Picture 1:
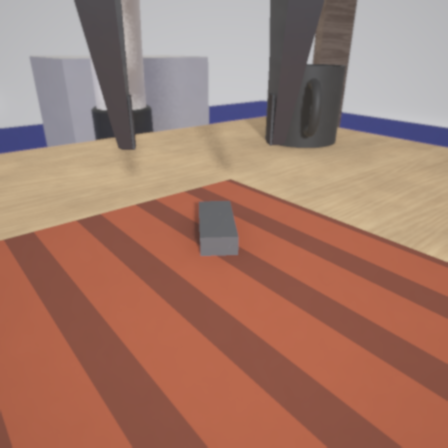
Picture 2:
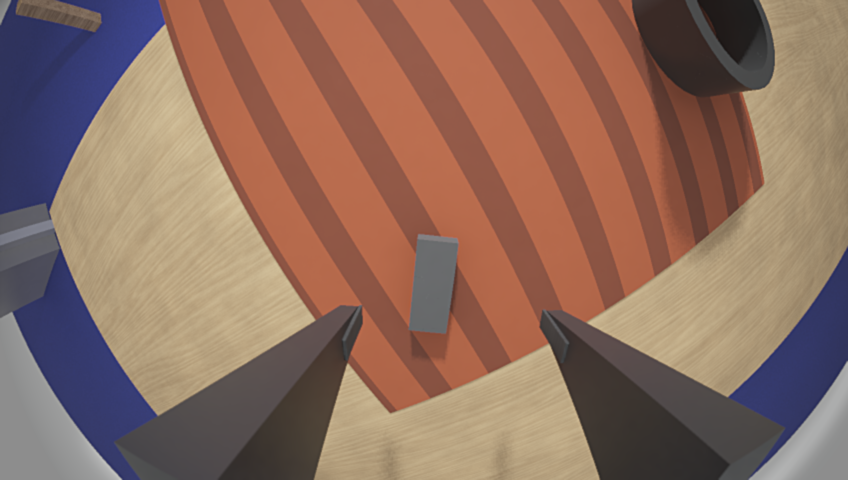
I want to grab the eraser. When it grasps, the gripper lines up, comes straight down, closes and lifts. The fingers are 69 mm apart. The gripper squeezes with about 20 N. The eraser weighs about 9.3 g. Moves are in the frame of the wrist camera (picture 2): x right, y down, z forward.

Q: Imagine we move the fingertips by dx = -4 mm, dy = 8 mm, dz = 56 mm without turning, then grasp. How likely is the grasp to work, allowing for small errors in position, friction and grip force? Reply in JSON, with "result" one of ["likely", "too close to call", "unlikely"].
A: {"result": "likely"}

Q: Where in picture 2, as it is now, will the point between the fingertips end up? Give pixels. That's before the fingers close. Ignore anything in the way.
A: [437, 307]

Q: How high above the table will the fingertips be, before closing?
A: 3 mm
